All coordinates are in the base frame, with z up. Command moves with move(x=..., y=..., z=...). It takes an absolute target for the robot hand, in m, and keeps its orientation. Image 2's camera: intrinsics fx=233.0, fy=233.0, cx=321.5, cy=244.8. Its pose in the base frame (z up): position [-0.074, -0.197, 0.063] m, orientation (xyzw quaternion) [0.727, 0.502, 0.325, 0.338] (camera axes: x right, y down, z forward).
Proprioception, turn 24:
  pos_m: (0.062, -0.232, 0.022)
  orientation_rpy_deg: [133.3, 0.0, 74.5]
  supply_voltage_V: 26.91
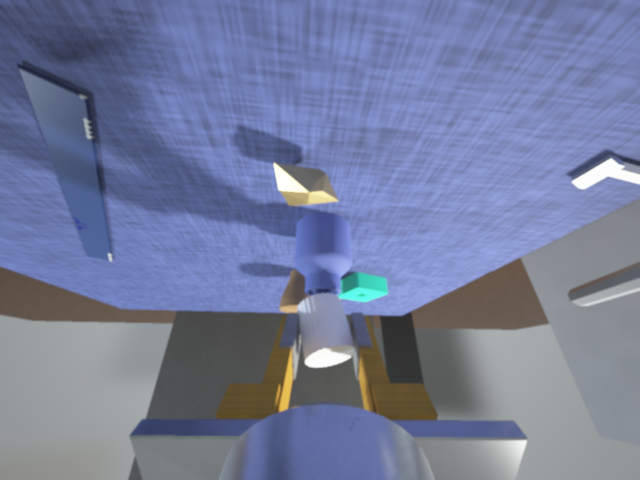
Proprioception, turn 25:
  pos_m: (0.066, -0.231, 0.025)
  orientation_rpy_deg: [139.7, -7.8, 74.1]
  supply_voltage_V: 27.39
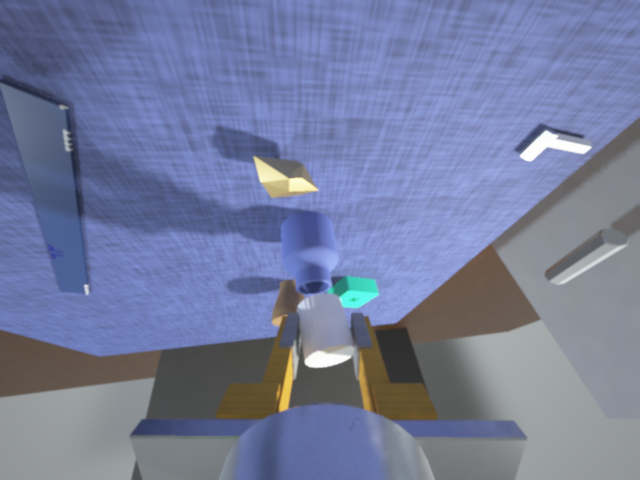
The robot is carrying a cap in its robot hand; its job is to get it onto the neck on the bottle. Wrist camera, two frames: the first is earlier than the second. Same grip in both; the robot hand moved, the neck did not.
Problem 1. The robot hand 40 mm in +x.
move(x=0.106, y=-0.231, z=0.025)
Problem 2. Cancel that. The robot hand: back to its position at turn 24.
move(x=0.062, y=-0.232, z=0.022)
